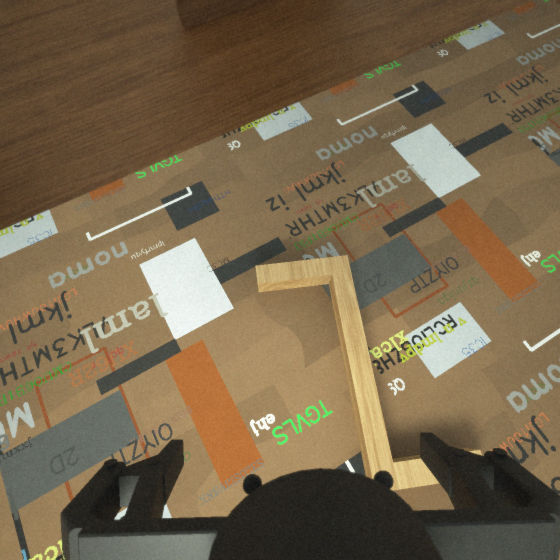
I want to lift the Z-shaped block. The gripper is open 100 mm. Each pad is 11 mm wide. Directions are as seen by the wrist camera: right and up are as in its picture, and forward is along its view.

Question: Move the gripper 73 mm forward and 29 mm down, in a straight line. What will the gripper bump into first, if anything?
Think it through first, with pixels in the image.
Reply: Path of the gripper's tip: (302, 448) to (294, 441)
Height above the table: 93 mm to 15 mm
After 73 mm, a finger hits the Z-shaped block at (384, 447).
Answer: The Z-shaped block

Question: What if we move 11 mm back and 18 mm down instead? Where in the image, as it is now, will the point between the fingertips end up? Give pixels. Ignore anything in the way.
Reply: (304, 507)

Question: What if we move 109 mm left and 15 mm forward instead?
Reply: (65, 433)

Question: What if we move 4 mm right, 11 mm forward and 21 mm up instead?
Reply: (309, 390)
